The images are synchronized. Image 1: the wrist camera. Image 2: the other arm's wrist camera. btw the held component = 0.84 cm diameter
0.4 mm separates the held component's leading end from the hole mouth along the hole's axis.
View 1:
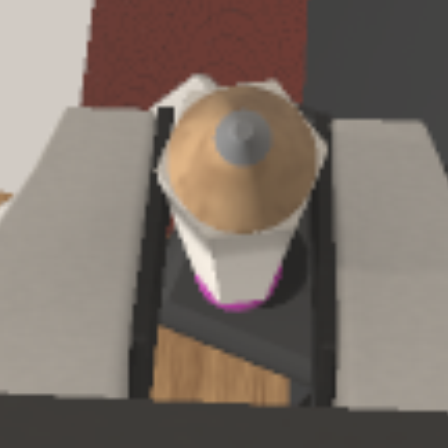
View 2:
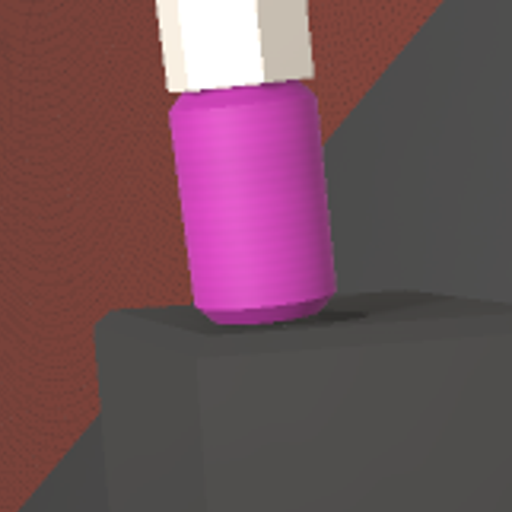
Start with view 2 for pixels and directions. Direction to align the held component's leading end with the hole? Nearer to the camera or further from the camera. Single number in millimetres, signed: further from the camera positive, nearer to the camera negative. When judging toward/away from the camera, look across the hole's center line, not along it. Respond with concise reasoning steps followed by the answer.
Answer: Leading end at x=267, y=315, hole at x=291, y=317
Gap along the axis ≈ 0.4 mm
Pushed straight in, it lands at x=267, y=322
Its miss has a component of 3.5 px nearer to the camera
Scale that way ≈ 1.43 px/mm
Offset = 3.5 / 1.43 = 2.4 mm
=> 2.4
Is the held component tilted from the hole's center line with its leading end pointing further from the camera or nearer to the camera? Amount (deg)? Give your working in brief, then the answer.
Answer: If it were straight, the held component would be seen about 85° from end-on
It's seen about 82° from end-on
Its back end leans 85 - 82 = 3° nearer to the camera, so its leading end points further from the camera
=> 3° further
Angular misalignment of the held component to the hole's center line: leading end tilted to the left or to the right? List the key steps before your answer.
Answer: Leading end at x=267, y=315
10 mm back along its center line: x=246, y=135
If it were straight, that would be at x=258, y=134
The difference has a component of 11.5 px to the left
At about 17.57 px/mm, that's 11.5 / 17.57 = 0.7 mm
Its back end leans asin(0.7 / 10) = 4° that way, so its leading end points to the right
=> right
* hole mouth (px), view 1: x=263, y=261
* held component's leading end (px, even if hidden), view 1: x=237, y=270
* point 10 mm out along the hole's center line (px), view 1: x=273, y=257
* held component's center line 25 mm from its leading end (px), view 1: x=238, y=257
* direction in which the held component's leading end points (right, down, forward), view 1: [-0.01, 0.09, 1.00]
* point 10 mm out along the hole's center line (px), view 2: x=282, y=141
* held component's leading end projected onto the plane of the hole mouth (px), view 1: x=237, y=270
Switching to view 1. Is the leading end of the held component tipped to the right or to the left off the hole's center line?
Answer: right
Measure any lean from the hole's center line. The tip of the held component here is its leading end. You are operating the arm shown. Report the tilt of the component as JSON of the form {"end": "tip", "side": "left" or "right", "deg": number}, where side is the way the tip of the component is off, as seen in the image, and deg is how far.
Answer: {"end": "tip", "side": "right", "deg": 5}
